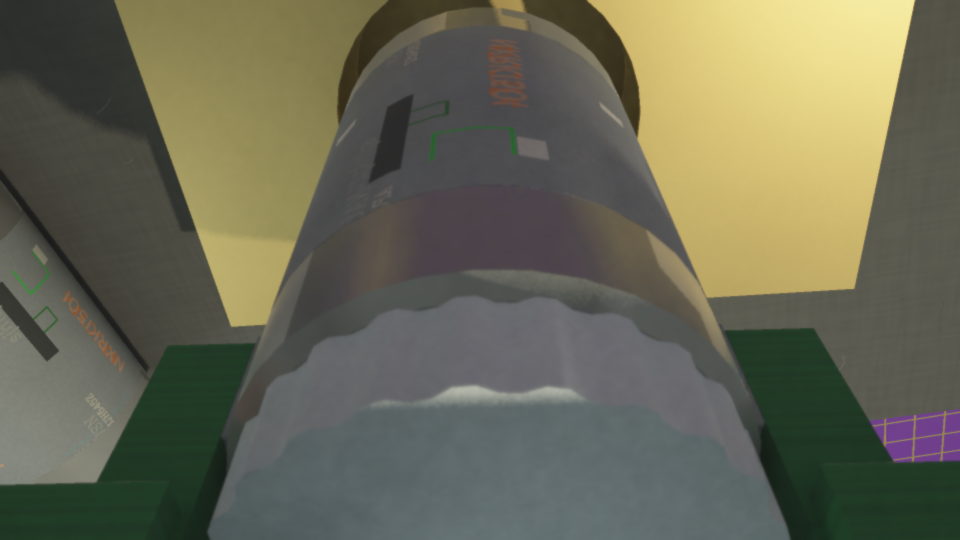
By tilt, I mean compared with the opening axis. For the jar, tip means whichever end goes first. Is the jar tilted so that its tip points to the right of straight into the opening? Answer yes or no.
no
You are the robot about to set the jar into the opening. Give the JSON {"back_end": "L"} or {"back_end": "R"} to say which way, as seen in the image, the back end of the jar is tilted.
{"back_end": "R"}
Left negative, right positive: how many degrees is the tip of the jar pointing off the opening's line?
-2°
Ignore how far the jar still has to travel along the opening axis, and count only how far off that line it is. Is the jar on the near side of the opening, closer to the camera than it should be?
No
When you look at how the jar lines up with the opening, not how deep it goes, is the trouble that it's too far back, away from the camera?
Yes
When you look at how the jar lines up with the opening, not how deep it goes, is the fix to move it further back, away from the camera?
No
